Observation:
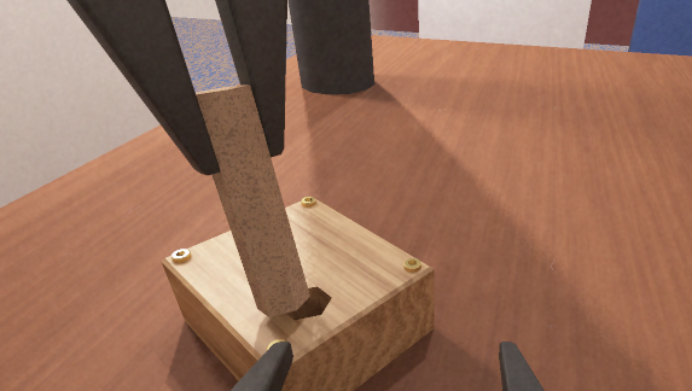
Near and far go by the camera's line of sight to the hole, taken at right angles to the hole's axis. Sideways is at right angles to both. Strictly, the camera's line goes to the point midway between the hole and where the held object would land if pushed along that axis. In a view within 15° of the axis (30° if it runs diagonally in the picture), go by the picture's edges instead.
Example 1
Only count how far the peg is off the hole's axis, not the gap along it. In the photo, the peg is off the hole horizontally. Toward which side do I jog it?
The right side
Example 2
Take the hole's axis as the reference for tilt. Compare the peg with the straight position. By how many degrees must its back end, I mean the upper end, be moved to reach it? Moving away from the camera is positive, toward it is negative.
-13°
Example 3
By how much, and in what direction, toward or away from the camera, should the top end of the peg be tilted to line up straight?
13° toward the camera
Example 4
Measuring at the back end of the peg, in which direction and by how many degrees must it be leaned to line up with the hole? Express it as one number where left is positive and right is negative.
-4°
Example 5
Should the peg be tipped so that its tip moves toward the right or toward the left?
Its tip should move toward the left.
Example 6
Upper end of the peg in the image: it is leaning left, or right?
left
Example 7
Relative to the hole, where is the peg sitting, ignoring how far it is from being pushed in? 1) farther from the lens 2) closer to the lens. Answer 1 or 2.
2
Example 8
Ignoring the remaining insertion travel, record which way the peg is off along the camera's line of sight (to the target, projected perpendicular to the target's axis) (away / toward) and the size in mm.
Toward, 2.3 mm
